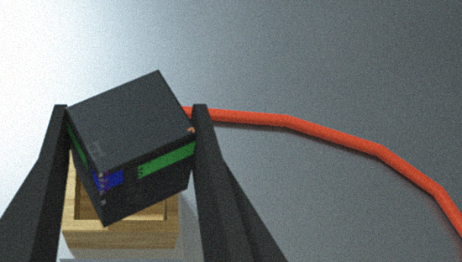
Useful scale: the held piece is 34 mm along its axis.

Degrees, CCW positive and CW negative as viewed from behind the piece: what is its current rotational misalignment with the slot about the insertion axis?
26.2°
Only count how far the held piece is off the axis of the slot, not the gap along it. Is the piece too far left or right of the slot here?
right
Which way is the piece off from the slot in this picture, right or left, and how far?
Right, 3 mm
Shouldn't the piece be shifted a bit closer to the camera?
No
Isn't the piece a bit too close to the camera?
Yes
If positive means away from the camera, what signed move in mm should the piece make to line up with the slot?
+1 mm
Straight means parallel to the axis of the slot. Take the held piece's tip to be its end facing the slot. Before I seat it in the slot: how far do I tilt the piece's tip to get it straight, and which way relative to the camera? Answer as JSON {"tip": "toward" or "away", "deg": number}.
{"tip": "away", "deg": 4.6}
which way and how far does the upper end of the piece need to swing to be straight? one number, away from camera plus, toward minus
-4.6°
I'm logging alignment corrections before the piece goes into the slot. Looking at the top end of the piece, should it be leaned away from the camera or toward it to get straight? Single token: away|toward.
toward
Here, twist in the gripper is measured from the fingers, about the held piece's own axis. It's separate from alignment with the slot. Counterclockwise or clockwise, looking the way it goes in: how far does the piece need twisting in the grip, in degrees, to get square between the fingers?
clockwise, 26.2 degrees
